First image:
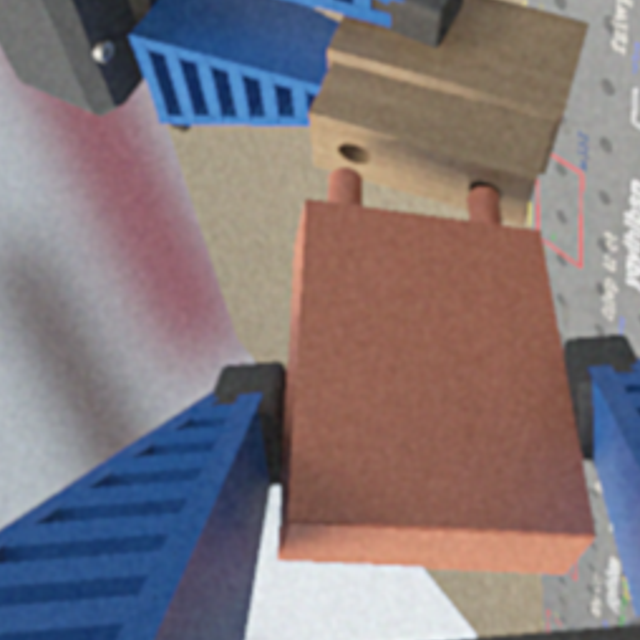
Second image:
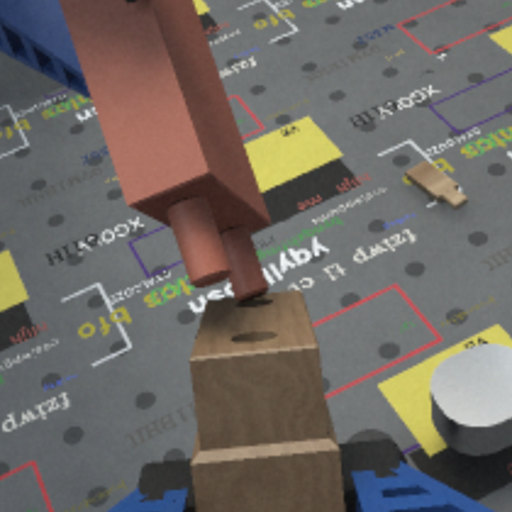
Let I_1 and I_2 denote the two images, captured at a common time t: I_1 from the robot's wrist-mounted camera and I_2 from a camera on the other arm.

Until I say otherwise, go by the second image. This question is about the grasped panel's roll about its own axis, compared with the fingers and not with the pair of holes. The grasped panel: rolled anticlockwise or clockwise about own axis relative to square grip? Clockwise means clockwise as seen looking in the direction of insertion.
clockwise
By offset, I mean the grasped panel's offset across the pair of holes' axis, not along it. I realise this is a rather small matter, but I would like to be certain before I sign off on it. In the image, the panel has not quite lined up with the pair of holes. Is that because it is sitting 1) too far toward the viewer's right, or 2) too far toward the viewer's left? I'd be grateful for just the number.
2
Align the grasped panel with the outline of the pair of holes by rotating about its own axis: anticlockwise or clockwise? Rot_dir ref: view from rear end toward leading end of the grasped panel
anticlockwise
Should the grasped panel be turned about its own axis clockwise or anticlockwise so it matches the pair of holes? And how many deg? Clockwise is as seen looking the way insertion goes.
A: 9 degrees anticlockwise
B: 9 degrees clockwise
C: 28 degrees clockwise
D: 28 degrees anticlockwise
A
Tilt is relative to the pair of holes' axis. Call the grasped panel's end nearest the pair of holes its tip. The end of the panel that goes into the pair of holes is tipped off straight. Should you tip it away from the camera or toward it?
away
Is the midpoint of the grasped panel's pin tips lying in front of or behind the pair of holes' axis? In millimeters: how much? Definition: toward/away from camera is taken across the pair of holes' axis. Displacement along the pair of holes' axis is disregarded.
behind, 0.6 mm
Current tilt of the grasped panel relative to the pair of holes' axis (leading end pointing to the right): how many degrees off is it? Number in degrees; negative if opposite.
13
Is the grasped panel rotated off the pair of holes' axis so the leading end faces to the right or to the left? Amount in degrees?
right, 13 degrees
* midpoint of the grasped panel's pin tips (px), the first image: (415, 186)
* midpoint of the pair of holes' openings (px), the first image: (419, 172)
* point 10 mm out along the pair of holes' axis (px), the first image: (404, 214)
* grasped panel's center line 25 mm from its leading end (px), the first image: (421, 288)
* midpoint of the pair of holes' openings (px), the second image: (253, 318)
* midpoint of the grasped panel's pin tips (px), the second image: (234, 290)
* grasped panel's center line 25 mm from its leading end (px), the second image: (187, 151)
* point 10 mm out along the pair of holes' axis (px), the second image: (247, 258)
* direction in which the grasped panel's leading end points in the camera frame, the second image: [0.32, 0.94, -0.11]
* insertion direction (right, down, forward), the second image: [0.10, 0.97, 0.23]
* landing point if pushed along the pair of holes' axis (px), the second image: (238, 319)
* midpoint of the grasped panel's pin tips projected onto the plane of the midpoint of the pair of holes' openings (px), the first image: (422, 166)
